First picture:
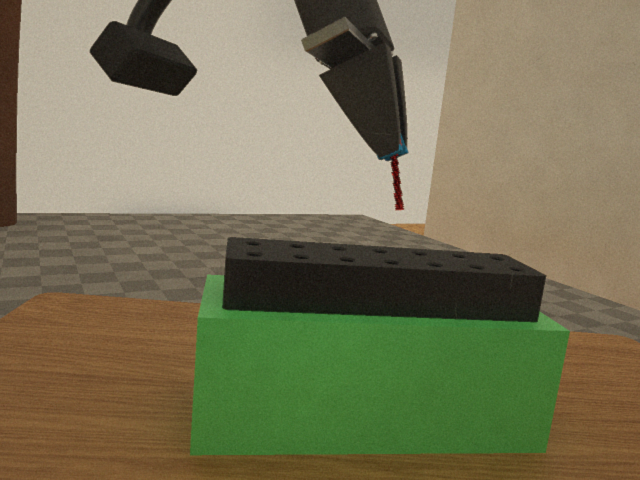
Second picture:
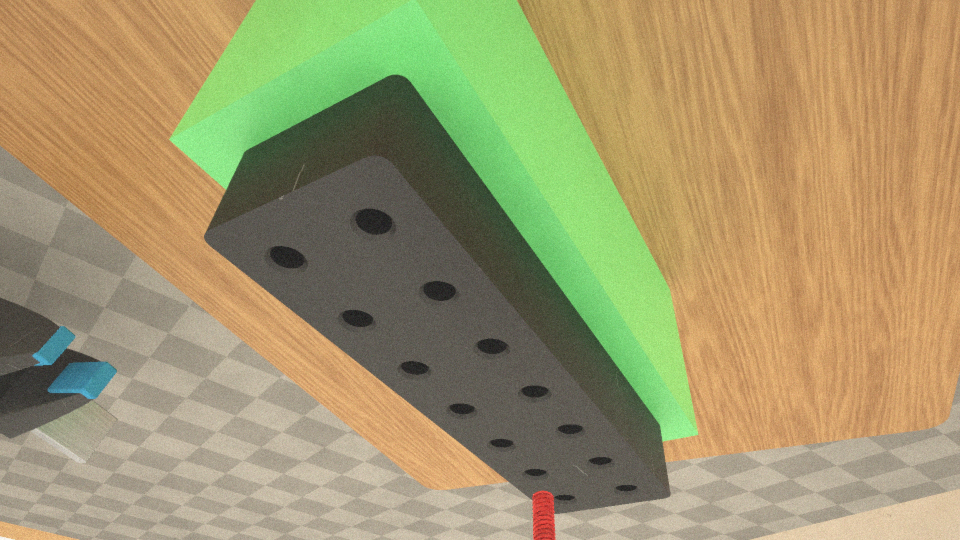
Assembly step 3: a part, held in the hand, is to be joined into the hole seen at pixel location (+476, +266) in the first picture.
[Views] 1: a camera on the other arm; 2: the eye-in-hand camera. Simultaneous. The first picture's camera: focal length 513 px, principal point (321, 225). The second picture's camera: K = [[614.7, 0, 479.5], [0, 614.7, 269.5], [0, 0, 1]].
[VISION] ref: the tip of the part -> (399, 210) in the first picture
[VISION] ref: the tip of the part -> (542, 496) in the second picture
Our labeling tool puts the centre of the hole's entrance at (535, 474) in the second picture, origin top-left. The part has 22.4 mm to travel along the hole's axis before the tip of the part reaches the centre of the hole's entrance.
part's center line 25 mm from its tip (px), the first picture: (394, 160)
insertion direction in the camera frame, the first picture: [-0.10, 0.98, 0.18]
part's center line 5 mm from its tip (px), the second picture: (543, 516)
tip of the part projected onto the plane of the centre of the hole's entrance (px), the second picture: (541, 408)
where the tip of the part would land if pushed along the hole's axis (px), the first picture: (394, 252)
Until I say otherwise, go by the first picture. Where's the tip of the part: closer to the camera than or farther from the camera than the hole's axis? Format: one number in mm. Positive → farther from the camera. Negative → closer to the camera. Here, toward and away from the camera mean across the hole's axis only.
3.8
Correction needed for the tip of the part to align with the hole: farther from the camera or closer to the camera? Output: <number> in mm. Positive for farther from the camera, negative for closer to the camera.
-3.8
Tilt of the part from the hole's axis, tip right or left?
right
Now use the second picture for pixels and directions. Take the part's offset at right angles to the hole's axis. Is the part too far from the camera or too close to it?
Too close to the camera, by 40.8 mm.
